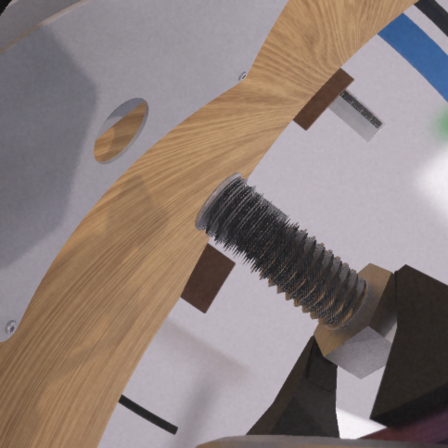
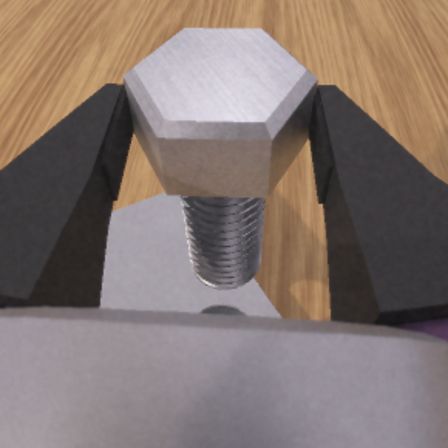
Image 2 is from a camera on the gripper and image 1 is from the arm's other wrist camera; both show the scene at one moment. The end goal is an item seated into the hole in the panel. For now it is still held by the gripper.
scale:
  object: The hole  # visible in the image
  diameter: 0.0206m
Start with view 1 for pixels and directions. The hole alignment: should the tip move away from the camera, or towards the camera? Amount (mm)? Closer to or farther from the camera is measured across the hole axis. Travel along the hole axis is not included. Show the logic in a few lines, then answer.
View 1: tip at [215, 198], hole at [122, 131]
View 2: tip at [225, 260], hole at [221, 330]
Let g be the gap along the axis, d the offset away from view 1's camera, and s the offset downward in view 1
s ≈ -1.6 mm
In view 1 it looks 32.7 mm out along the axis: 0.83 g + 0.55 d + 0.01 s = 32.7
In view 2 it looks 3.7 mm across the axis (right is positive): 0.68 d + 0.73 s = 3.7
Solving: g = 34.7 mm, d = 7.2 mm
Answer: towards, 7.2 mm

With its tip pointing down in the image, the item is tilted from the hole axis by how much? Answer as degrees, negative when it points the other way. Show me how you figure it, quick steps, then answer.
Tip at [215, 198]
50 mm back along its center line: [346, 304]
If it were straight, that would be at [350, 297]
The difference has a component of 7.8 px down in the image
At about 3.21 px/mm, that's 7.8 / 3.21 = 2.4 mm
Its back end leans asin(2.4 / 50) = 3° that way, so its tip points up in the image
Answer: -3

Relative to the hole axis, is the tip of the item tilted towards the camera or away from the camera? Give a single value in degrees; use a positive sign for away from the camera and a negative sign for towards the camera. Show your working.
If it were straight, the item would be seen about 80° from end-on
It's seen about 79° from end-on
Its back end leans 80 - 79 = 1° towards the camera, so its tip points away from the camera
Answer: +1
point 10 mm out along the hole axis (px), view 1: [143, 149]
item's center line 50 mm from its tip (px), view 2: [221, 138]
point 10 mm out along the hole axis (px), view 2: [220, 318]
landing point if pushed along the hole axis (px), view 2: [230, 312]
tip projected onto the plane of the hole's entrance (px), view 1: [134, 134]
